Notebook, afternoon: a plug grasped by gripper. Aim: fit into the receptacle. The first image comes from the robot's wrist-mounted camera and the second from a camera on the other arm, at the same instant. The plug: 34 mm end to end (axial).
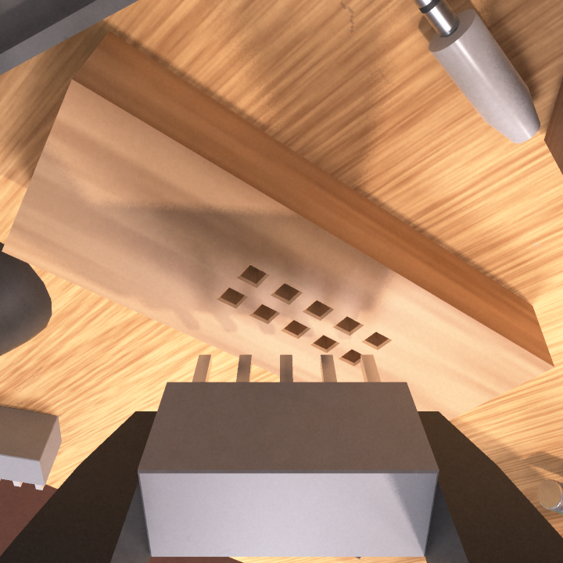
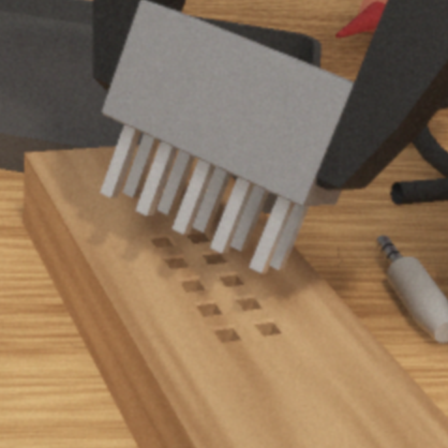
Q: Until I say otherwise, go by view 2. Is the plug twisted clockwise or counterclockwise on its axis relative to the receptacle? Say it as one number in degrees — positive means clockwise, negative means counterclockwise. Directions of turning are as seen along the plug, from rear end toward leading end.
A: -35
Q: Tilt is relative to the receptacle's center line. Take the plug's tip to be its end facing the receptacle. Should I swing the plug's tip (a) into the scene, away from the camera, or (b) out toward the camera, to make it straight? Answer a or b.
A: a
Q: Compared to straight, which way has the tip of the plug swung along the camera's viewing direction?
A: Toward the camera
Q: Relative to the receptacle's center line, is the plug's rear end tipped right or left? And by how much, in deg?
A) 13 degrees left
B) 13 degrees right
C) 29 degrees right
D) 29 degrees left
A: B
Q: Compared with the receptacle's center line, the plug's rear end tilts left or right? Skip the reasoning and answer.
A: Right
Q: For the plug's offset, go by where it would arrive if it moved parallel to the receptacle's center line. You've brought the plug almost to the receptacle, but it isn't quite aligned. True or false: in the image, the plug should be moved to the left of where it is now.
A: False
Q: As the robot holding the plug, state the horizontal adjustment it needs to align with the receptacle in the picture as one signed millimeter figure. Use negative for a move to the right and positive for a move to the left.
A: -5 mm
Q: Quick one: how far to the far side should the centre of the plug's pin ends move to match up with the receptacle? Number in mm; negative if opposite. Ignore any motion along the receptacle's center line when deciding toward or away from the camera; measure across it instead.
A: +2
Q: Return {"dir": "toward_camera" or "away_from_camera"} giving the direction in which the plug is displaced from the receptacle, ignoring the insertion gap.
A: {"dir": "toward_camera"}
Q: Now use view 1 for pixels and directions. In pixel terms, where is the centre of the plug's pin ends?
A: (286, 376)
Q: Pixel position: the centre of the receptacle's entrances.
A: (306, 320)
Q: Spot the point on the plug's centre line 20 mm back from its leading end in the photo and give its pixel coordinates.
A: (287, 445)
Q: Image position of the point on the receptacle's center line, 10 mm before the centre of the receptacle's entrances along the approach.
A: (304, 358)
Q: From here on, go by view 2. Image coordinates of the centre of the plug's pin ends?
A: (191, 230)
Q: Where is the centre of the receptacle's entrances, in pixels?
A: (212, 281)
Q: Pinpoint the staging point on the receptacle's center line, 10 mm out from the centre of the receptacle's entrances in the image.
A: (219, 235)
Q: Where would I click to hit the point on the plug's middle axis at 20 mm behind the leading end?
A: (231, 125)
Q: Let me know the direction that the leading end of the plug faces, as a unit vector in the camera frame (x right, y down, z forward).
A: [-0.35, 0.90, 0.26]
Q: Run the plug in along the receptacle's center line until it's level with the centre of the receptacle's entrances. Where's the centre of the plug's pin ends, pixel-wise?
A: (184, 283)
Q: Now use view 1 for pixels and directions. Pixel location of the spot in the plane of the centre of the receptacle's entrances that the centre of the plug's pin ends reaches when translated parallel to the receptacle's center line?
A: (289, 332)
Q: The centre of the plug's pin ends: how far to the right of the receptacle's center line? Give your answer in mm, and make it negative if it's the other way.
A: -4
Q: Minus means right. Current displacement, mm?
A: 4 mm
